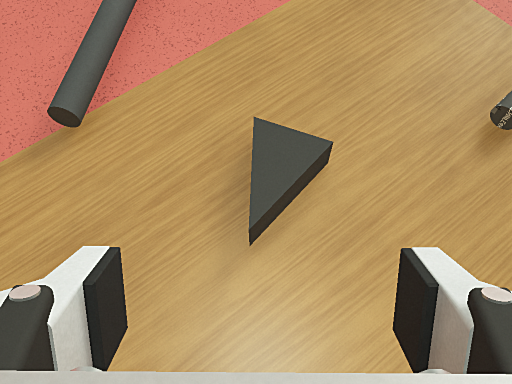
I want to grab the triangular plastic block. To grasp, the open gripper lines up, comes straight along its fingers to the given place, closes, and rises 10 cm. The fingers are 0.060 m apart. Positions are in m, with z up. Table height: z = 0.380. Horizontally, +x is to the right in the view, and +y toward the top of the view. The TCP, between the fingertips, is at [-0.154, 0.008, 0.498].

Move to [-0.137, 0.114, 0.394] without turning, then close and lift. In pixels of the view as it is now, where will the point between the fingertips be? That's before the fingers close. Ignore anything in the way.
[292, 148]

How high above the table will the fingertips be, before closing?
0.014 m

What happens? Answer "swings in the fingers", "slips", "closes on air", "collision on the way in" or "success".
success

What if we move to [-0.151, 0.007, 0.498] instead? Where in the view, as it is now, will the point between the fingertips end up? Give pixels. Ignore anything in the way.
[277, 292]

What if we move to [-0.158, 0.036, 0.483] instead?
[245, 204]

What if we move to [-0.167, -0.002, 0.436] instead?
[222, 370]

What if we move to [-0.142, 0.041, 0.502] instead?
[308, 152]

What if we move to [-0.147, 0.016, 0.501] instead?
[292, 249]

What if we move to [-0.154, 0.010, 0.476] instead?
[259, 303]

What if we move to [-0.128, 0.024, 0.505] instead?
[379, 210]

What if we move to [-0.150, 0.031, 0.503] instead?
[277, 187]
